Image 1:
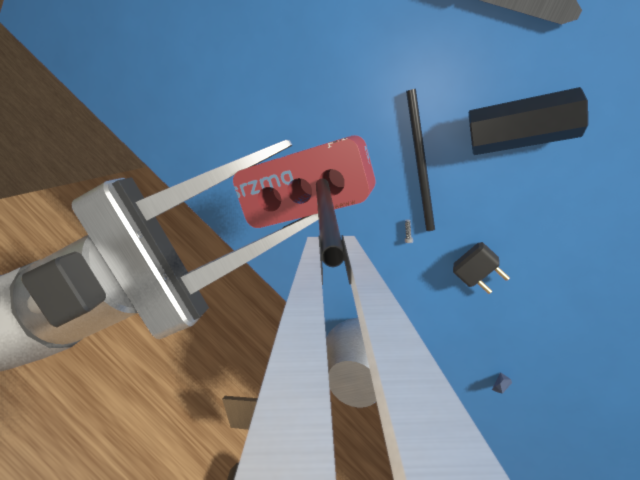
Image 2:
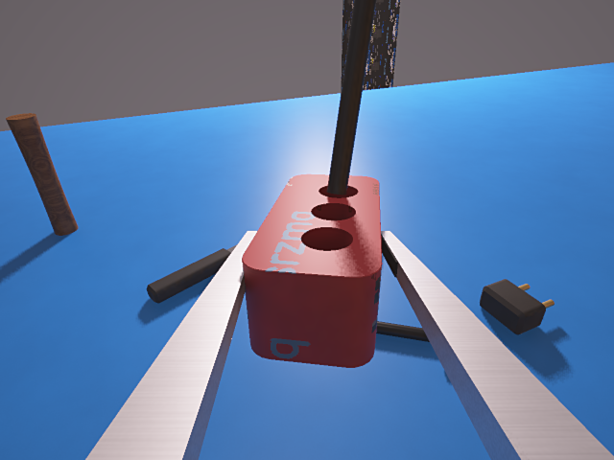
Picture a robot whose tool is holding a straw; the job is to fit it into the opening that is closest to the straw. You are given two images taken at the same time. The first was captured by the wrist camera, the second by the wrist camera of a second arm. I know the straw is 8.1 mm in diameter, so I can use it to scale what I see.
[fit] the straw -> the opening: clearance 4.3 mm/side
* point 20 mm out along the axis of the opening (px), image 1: (324, 188)
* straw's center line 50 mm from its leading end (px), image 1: (325, 204)
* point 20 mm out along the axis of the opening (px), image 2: (339, 143)
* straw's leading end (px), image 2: (336, 193)
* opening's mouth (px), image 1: (331, 182)
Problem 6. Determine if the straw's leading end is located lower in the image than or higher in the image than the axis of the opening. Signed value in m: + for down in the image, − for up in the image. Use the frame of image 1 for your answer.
+0.0015
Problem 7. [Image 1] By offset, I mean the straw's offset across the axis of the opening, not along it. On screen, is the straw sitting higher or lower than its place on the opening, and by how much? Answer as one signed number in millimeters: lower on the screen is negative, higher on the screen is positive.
-1.5 mm
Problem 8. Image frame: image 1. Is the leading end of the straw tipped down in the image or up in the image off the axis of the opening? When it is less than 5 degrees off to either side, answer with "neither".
neither
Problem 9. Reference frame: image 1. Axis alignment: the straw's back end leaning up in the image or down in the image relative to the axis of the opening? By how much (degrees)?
down, 1.6 degrees
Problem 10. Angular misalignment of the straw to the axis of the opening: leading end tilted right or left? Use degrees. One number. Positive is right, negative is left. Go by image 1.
-15.7
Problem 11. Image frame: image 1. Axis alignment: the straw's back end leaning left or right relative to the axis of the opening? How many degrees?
right, 15.7 degrees
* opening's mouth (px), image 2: (338, 191)
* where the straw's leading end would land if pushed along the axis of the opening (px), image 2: (336, 196)
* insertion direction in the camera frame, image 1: [0.25, -0.30, 0.92]
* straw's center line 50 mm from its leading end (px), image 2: (356, 62)
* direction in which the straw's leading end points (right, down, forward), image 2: [-0.13, 0.97, 0.21]
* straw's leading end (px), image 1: (322, 184)
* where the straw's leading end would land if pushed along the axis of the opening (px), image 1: (322, 184)
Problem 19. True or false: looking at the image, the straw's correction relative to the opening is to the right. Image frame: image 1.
True
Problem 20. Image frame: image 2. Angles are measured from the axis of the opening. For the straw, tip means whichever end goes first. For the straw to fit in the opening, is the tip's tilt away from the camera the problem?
No
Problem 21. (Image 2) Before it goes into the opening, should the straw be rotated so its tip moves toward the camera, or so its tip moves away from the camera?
It should be rotated so its tip moves away from the camera.
